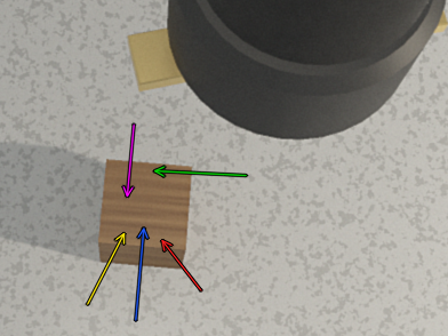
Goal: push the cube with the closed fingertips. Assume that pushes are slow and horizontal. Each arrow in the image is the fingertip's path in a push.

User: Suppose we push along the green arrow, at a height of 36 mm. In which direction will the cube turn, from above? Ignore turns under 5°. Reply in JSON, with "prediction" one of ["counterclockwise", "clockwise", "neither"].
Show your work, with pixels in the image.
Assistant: The push goes from (246, 175) to (155, 171).
In the image, it goes mostly left.
The center of mass is at (144, 215). Projected to the push's height, it's at (145, 208).
The push's line passes above the center of mass.
Pushing left, above the center of mass, turns it counterclockwise.
Answer: {"prediction": "counterclockwise"}
